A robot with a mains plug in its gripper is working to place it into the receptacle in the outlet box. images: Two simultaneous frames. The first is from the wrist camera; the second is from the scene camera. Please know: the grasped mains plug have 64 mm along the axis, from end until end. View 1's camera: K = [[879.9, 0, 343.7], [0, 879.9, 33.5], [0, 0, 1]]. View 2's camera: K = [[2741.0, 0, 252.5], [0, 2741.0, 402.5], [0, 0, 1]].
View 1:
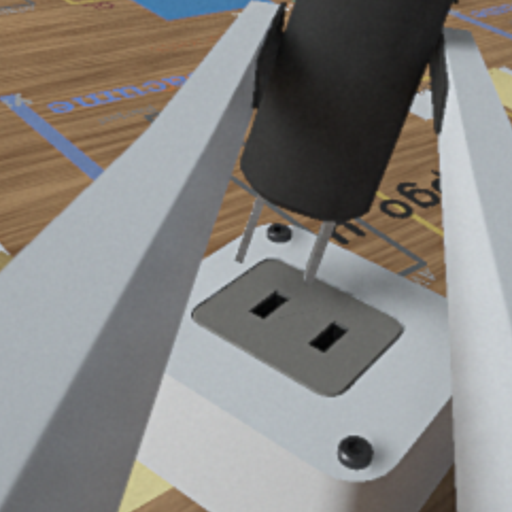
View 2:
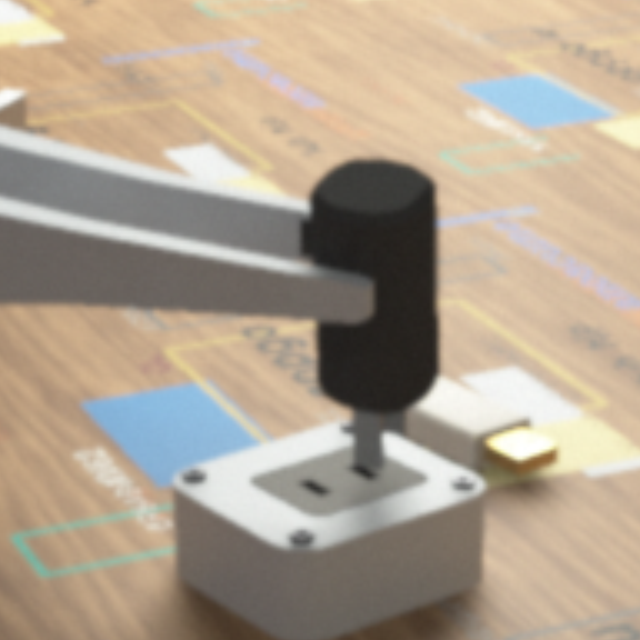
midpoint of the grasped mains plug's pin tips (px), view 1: [274, 265]
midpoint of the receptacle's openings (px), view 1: [299, 319]
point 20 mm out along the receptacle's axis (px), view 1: [312, 220]
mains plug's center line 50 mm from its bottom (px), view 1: [369, 11]
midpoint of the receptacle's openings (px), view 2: [339, 479]
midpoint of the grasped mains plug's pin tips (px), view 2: [380, 450]
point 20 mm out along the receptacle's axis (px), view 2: [338, 390]
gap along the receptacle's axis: 5.5 mm
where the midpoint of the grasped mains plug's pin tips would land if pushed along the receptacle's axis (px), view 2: [380, 474]
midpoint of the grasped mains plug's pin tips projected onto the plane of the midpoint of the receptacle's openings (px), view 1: [271, 291]

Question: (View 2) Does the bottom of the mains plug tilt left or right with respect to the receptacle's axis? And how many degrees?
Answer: right, 1 degree

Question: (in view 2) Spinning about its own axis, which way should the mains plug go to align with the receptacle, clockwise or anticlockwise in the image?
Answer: It should go clockwise.

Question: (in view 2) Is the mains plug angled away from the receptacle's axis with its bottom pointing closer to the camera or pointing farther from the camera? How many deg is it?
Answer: farther, 12 degrees

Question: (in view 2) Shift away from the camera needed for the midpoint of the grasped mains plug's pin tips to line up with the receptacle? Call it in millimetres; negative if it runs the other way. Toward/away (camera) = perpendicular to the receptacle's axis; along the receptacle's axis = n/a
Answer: -2.7

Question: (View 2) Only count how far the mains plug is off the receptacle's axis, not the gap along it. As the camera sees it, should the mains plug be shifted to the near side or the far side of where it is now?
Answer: the near side

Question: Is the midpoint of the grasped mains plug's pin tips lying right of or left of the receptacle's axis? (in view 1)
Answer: left

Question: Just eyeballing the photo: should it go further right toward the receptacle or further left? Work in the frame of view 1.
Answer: It should go further right.
